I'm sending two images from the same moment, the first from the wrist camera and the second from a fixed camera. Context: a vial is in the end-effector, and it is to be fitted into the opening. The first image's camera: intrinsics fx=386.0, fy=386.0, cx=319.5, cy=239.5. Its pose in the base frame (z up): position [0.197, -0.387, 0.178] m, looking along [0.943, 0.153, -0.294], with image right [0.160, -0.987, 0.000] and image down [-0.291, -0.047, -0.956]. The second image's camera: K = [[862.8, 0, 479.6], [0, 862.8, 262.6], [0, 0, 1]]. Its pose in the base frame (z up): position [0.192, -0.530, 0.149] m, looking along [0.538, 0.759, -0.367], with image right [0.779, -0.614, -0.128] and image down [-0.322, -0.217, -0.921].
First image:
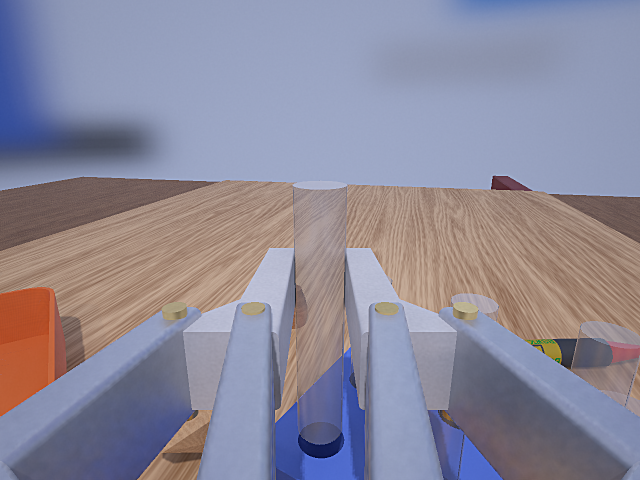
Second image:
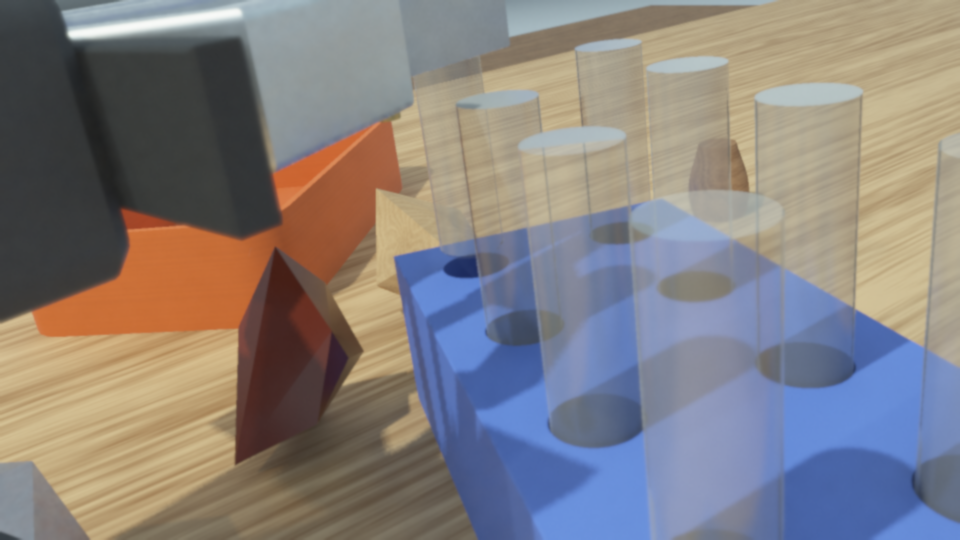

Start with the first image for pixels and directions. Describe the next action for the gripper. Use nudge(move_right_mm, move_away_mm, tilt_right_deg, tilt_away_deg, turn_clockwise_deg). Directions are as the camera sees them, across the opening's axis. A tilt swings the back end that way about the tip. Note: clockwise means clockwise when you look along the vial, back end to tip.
nudge(0.4, 0.0, 0, 0, 0)
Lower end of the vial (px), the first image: (320, 428)
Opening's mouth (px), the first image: (321, 439)
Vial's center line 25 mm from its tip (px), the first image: (320, 366)
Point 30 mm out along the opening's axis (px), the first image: (321, 365)
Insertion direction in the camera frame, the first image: [0.00, 0.96, 0.29]
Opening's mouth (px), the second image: (476, 265)
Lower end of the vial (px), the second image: (472, 247)
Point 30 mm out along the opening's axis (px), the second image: (459, 145)
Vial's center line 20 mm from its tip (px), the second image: (460, 168)
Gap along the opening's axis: 5 mm
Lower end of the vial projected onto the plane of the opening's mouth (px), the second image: (474, 264)
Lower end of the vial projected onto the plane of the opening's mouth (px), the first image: (320, 439)

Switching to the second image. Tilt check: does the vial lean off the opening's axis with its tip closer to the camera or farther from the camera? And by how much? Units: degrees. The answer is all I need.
0.1 degrees farther
